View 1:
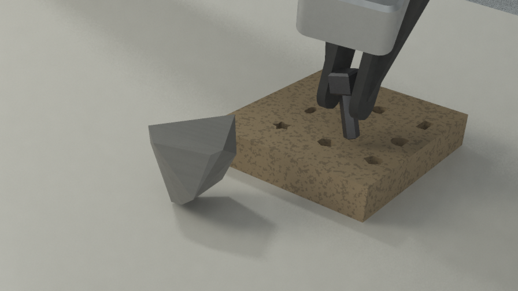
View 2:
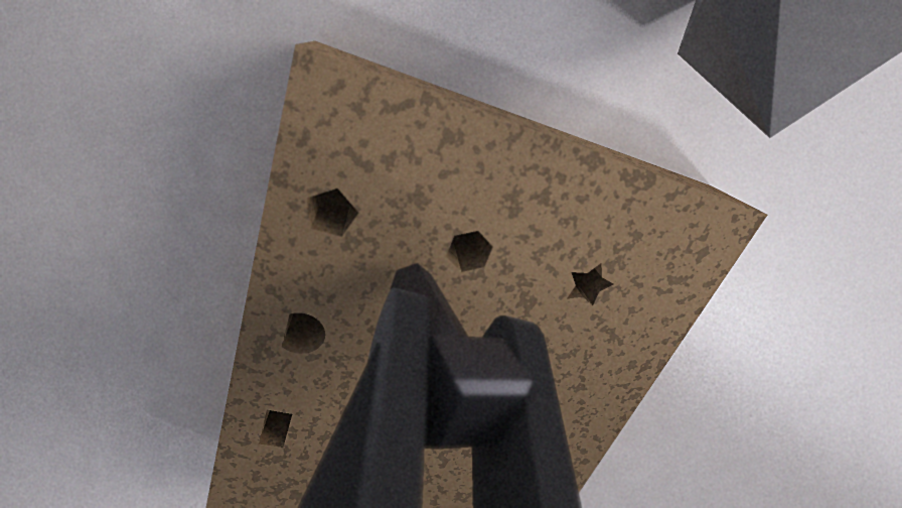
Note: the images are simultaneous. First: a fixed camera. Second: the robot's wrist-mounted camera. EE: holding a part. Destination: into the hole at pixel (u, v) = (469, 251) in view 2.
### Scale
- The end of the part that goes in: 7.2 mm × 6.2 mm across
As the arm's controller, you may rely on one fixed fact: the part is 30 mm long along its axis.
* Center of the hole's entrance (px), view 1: (326, 142)
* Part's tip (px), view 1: (351, 137)
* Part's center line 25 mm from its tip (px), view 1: (345, 81)
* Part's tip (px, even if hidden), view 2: (410, 280)
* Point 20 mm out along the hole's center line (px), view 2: (491, 319)
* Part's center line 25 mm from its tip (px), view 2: (466, 390)
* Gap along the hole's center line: 3.3 mm
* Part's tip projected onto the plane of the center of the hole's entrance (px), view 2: (409, 270)
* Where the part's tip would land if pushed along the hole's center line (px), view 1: (350, 144)

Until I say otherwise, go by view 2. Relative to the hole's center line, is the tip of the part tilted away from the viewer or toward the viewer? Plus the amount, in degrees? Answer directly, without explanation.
Toward, 6°

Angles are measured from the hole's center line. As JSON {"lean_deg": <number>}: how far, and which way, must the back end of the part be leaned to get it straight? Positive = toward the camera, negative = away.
{"lean_deg": 6}

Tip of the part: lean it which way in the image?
Right

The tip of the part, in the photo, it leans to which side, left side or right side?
left

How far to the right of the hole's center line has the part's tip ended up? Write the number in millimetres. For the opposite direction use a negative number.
-10.6

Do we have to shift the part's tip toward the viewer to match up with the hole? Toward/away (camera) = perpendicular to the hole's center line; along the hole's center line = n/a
Yes

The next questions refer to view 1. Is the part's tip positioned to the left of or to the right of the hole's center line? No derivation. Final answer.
Right
